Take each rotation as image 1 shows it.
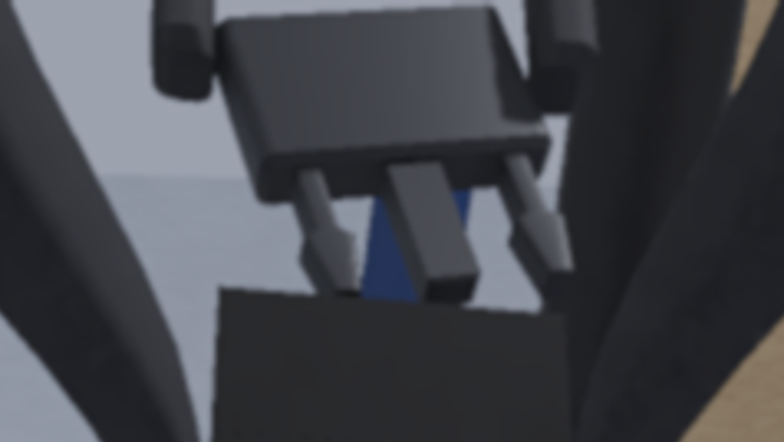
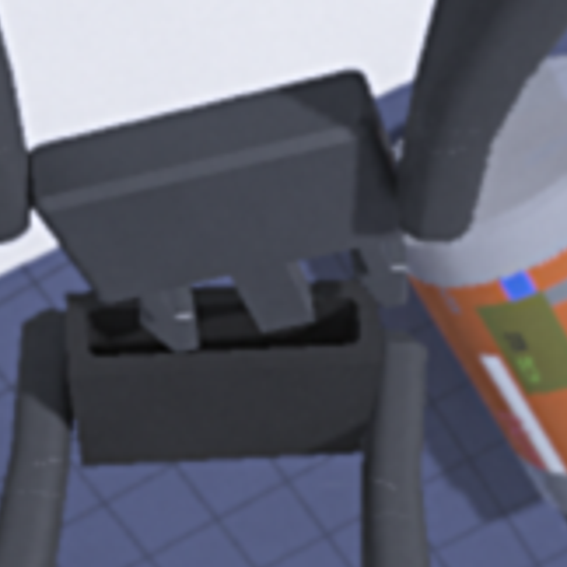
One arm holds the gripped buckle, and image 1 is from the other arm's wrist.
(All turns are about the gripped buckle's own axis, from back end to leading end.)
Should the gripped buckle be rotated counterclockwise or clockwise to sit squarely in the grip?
Counterclockwise
